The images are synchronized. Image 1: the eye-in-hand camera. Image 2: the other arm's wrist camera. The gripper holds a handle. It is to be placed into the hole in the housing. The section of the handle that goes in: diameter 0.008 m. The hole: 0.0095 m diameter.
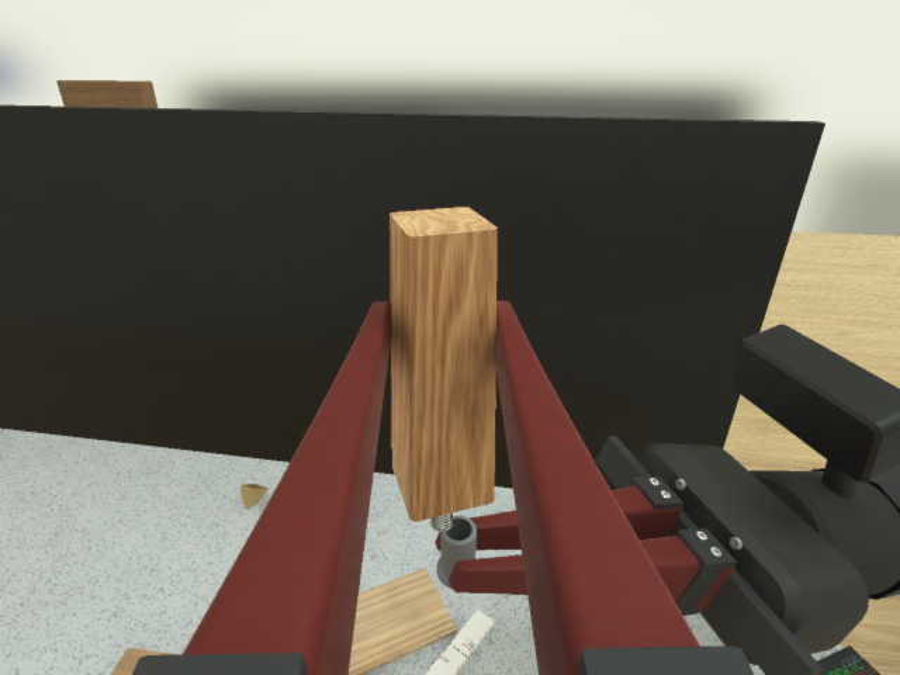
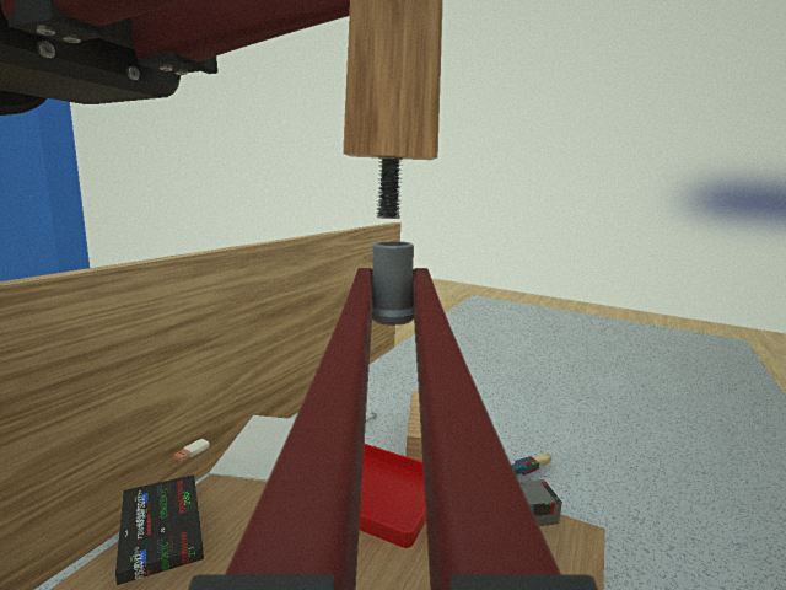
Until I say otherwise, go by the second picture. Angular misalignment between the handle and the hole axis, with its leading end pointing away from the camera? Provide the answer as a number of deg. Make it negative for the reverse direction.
1.0

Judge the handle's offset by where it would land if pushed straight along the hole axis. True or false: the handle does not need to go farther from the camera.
True
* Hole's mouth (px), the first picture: (458, 529)
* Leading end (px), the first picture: (441, 523)
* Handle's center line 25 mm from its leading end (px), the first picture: (441, 465)
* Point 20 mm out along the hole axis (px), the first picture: (459, 488)
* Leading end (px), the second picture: (388, 217)
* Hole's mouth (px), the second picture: (393, 243)
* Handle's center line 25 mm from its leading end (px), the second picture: (391, 133)
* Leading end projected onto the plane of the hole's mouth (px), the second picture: (388, 241)
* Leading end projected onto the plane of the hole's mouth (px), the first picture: (441, 537)
